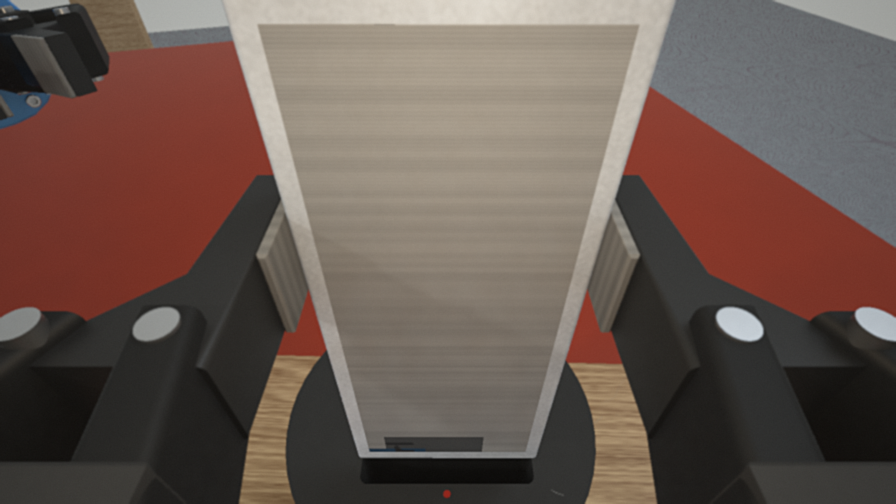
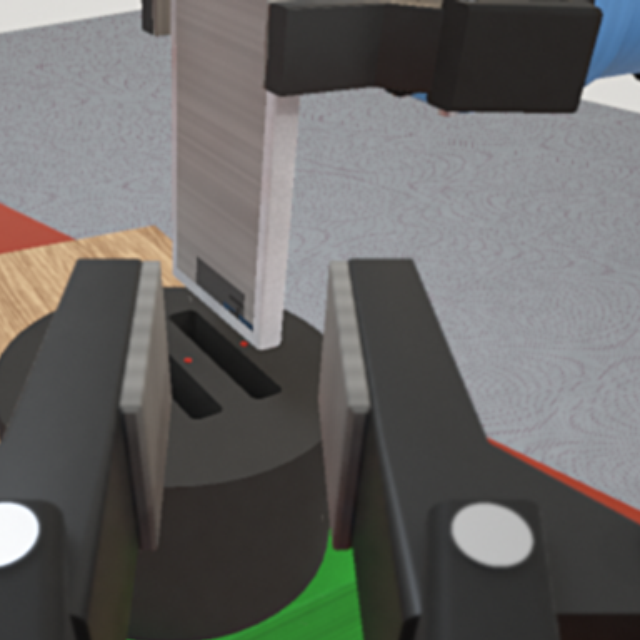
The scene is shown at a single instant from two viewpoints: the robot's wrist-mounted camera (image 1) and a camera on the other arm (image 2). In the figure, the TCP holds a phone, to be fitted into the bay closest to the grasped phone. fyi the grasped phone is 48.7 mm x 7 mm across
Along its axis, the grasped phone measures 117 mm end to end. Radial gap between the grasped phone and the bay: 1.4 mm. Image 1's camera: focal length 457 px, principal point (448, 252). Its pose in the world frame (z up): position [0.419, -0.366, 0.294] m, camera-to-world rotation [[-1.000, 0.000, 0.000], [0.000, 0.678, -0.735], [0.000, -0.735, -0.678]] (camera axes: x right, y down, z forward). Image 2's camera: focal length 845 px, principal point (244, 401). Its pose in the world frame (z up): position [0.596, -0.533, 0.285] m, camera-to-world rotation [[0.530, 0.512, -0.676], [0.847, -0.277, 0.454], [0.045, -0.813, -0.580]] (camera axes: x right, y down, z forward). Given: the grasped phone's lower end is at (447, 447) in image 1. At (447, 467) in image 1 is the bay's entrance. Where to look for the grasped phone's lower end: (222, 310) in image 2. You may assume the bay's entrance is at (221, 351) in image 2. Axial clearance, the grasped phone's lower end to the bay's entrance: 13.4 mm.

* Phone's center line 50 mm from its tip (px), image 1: (447, 339)
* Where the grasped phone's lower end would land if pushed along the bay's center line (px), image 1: (447, 467)
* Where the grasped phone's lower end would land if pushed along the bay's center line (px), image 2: (221, 351)
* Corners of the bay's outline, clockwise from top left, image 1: (363, 450), (530, 450), (534, 484), (358, 484)
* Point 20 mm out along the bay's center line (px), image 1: (446, 436)
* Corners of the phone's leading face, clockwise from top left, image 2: (176, 278), (190, 275), (275, 347), (260, 351)
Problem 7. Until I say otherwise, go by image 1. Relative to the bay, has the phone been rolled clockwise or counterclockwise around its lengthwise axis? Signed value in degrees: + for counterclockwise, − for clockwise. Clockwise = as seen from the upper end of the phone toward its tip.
0
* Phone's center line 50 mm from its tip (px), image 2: (228, 133)
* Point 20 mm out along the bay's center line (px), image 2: (223, 290)
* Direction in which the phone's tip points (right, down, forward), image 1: [0.00, 0.73, 0.68]
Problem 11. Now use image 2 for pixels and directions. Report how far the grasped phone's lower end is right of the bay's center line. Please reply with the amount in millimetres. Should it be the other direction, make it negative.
0
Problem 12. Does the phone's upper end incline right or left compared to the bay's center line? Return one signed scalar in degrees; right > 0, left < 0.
0
